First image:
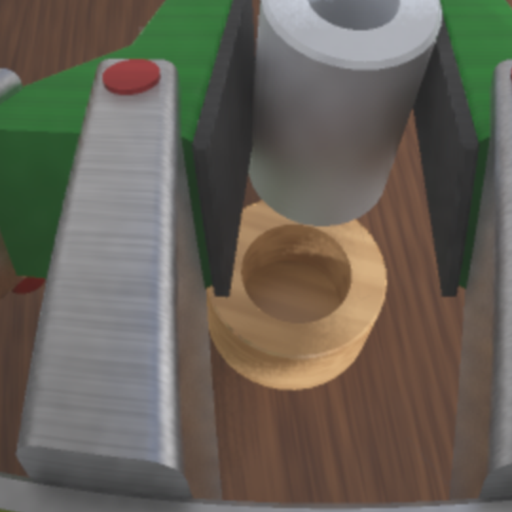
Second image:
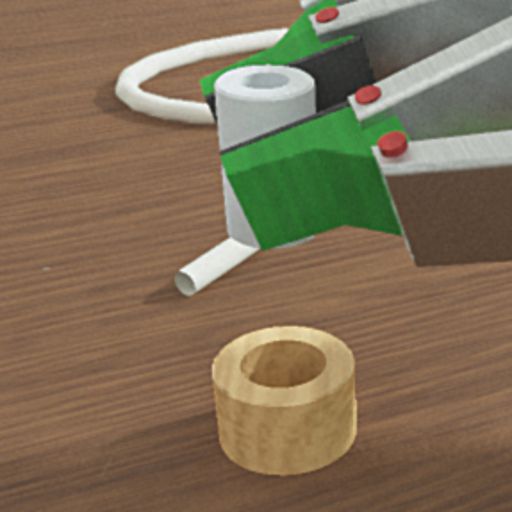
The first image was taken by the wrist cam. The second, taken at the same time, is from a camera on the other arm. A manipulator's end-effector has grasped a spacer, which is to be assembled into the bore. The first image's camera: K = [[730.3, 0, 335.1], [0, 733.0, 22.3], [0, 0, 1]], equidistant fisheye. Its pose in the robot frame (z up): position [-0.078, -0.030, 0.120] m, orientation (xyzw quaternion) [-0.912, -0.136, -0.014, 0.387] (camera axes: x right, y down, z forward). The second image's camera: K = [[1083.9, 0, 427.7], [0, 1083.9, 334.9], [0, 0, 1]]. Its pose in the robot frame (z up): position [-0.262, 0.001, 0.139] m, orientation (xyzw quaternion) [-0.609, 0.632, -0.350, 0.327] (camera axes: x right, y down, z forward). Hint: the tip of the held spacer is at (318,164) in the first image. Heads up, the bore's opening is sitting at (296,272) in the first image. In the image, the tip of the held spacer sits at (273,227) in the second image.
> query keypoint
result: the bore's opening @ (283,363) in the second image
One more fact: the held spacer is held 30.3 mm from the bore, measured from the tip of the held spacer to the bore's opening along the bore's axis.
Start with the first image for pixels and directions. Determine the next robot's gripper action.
It's lined up and straight, so slide it straight in.
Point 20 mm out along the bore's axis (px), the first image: (310,207)
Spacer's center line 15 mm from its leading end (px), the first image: (334,85)
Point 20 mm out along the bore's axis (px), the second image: (277,275)
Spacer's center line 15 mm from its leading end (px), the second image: (269,151)
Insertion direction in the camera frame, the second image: [-0.01, 0.84, 0.54]
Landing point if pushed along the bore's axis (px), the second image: (283,363)
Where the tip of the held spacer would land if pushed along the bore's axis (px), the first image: (296,272)
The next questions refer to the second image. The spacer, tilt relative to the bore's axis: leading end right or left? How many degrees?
0 degrees
